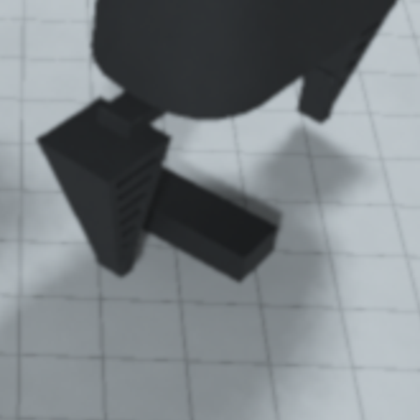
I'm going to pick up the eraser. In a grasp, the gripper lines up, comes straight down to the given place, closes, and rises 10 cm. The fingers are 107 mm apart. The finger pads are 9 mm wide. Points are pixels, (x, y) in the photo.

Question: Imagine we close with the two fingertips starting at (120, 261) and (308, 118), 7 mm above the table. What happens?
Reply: It's held firmly, and lifts cleanly.
